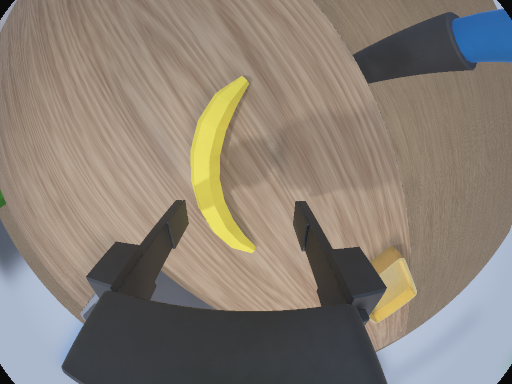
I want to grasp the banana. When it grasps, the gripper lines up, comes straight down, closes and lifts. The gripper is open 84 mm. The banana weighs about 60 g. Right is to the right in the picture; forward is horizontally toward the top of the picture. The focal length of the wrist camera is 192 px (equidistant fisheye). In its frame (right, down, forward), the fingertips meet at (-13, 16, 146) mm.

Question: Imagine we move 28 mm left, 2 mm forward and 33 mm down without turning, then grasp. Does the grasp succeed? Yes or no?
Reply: Yes
